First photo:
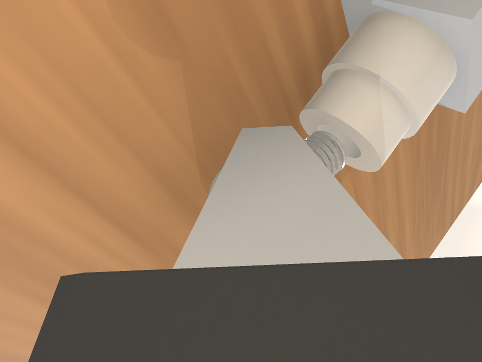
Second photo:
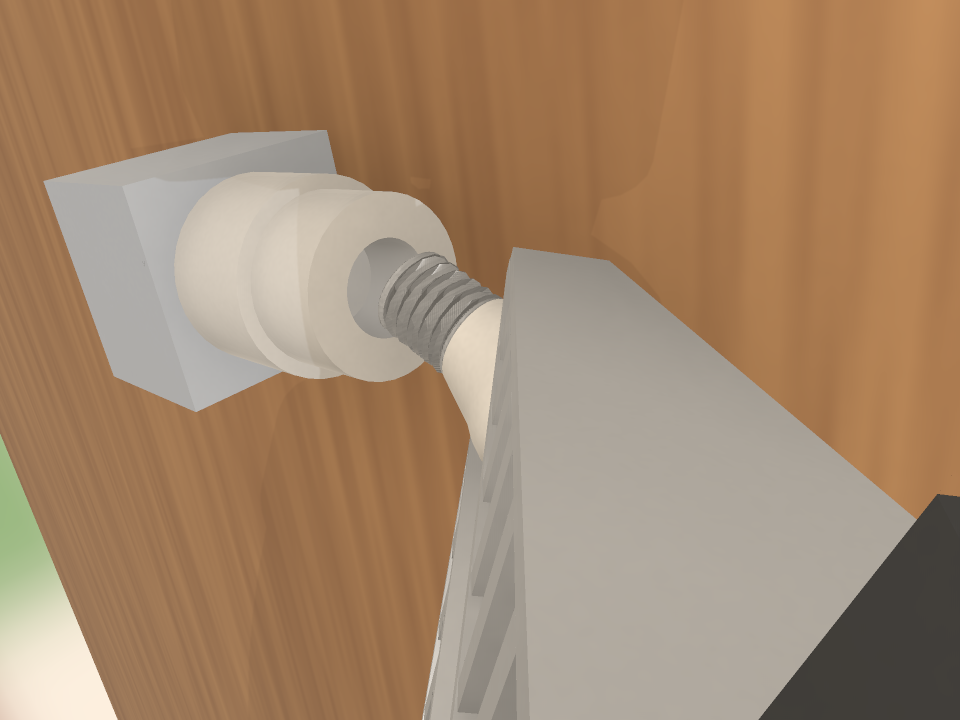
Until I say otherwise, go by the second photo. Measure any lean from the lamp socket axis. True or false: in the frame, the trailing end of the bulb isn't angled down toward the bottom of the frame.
False
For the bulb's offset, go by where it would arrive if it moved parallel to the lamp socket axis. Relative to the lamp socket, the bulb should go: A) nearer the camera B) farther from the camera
A
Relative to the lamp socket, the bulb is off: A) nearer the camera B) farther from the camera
B
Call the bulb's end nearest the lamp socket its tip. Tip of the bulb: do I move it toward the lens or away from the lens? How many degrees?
Away from the lens, 13.0°
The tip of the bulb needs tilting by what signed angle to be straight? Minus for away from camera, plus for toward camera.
-13.0°
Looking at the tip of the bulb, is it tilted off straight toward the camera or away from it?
Toward
